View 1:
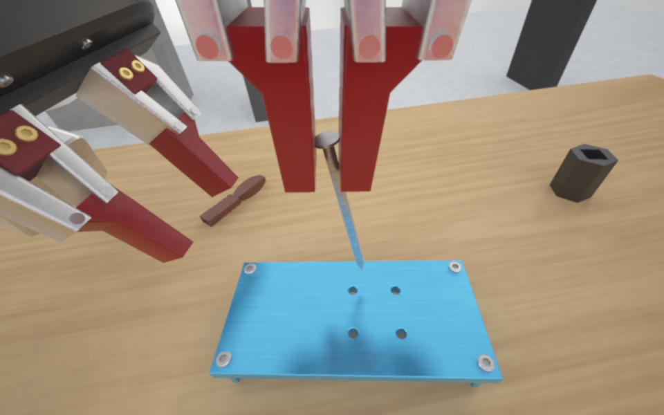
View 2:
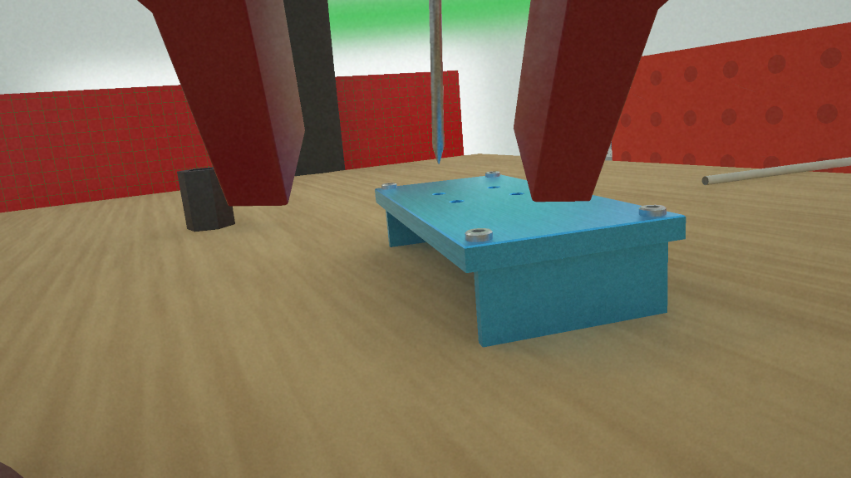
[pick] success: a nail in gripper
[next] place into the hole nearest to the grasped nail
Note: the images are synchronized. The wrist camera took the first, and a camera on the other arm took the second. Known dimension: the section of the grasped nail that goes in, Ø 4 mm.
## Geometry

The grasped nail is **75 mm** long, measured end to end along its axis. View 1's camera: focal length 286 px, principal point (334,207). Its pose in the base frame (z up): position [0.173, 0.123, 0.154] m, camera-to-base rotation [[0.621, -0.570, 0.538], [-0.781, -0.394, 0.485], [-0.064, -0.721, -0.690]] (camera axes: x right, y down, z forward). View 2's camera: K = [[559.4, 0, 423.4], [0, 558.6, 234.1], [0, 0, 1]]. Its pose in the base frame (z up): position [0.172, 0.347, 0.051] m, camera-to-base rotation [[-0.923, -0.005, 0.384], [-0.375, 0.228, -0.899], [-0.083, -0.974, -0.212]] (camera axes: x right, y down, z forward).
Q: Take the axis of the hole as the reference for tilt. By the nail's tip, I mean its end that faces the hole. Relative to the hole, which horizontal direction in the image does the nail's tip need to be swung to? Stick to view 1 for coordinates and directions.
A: Left
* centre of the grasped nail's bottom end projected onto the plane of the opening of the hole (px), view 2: (441,200)
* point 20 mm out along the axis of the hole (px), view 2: (452,141)
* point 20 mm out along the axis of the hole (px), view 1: (351,267)
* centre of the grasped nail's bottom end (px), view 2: (438,163)
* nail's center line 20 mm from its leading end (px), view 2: (437,104)
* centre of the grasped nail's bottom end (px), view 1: (361,269)
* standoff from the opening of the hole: 13 mm
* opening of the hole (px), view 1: (352,290)
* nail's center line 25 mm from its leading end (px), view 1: (353,237)
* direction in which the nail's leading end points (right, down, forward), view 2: [0.03, 0.94, 0.35]

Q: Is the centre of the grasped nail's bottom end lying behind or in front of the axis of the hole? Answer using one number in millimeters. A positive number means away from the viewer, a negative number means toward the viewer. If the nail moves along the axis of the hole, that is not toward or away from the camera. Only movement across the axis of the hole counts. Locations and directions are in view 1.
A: +4

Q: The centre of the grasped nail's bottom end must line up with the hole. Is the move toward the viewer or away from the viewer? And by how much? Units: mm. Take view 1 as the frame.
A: 4 mm toward
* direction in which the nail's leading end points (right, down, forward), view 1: [0.22, 0.70, 0.68]
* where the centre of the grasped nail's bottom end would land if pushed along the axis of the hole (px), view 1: (361,283)

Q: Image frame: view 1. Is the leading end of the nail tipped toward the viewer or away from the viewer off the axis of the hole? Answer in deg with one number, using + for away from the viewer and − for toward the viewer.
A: +1
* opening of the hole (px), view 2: (456,201)

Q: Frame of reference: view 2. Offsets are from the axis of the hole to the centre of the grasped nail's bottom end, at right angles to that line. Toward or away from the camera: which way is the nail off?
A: Away from the camera

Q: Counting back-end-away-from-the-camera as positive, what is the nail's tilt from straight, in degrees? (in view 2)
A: -8 degrees

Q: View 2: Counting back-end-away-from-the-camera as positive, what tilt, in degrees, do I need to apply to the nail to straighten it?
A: 8 degrees
